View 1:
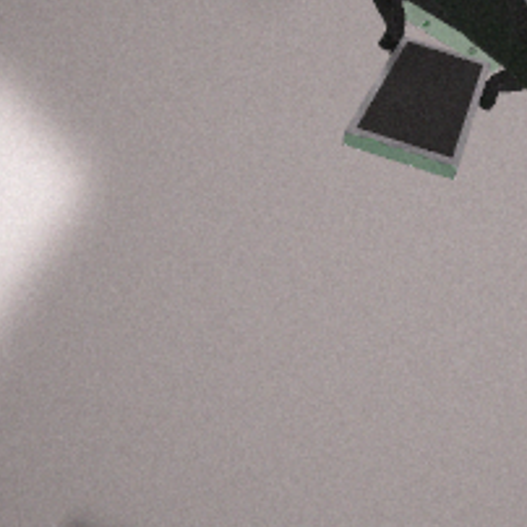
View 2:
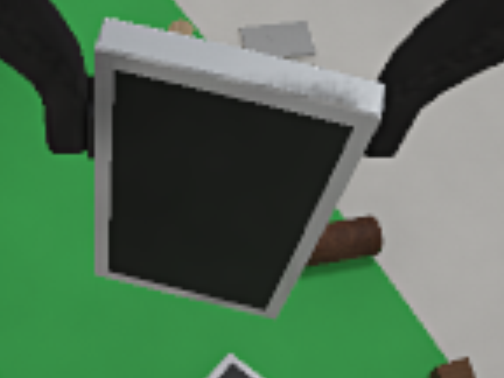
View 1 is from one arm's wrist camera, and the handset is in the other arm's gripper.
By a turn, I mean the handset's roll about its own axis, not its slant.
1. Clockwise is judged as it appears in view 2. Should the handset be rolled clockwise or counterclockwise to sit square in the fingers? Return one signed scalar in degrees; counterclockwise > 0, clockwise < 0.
15
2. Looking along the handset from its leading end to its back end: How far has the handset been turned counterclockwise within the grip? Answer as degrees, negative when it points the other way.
15
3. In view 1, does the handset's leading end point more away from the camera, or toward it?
Toward
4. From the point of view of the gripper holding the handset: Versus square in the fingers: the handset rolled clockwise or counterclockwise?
Clockwise
